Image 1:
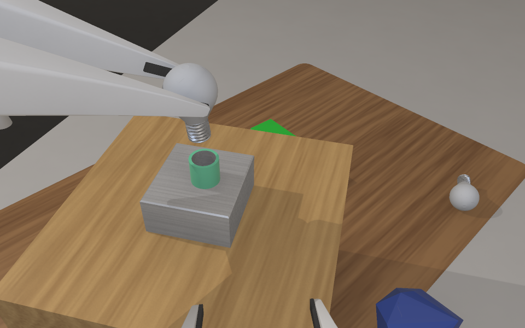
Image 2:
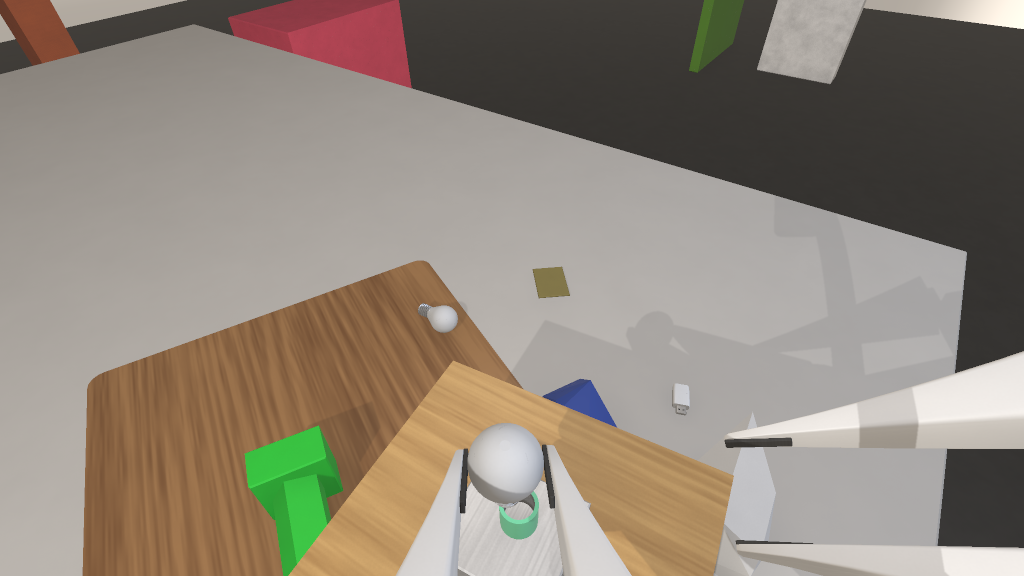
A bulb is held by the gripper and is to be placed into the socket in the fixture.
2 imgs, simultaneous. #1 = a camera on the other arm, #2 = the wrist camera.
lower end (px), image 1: (199, 136)
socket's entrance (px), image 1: (203, 158)
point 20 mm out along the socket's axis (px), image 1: (201, 126)
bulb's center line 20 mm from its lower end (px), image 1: (192, 103)
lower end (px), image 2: (506, 492)
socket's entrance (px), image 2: (518, 503)
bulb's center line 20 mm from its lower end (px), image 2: (506, 471)
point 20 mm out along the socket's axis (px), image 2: (518, 479)
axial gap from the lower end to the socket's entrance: 11 mm
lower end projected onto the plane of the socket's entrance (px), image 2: (507, 505)
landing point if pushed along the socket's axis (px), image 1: (201, 152)

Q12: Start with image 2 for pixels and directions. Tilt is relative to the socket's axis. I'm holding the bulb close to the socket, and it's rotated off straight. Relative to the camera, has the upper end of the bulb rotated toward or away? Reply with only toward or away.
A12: toward

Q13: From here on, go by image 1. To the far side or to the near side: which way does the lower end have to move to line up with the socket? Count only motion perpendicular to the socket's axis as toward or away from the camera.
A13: near side

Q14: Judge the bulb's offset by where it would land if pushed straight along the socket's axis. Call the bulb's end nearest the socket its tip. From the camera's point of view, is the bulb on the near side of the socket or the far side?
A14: The far side.
